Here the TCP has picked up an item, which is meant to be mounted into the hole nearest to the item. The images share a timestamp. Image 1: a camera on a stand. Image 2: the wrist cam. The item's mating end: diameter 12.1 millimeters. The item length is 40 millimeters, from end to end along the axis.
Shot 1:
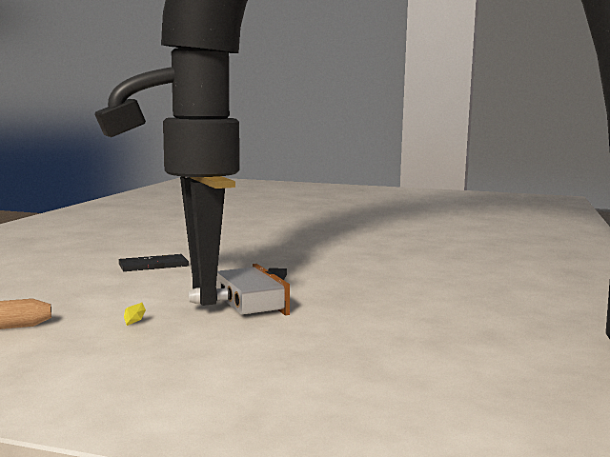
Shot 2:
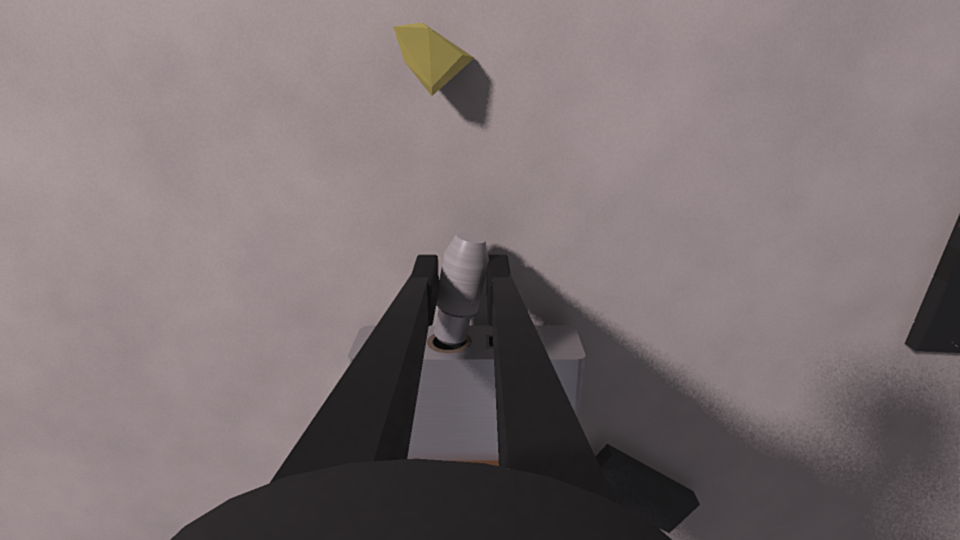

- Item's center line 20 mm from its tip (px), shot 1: (208,295)
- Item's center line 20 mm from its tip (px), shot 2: (459,289)
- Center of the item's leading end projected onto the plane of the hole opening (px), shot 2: (449,341)
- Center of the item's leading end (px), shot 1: (228,293)
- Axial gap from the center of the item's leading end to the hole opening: 1 mm
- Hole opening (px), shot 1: (229,293)
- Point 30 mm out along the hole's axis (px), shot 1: (200,297)
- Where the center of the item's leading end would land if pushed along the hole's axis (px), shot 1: (229,293)

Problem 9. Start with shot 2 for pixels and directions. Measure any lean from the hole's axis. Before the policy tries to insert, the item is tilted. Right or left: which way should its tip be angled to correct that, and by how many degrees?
Right, 12 degrees
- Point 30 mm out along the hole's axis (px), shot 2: (447,265)
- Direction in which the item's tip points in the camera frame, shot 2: [-0.20, 0.91, 0.35]
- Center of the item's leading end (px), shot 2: (449,338)
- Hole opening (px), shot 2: (449,341)
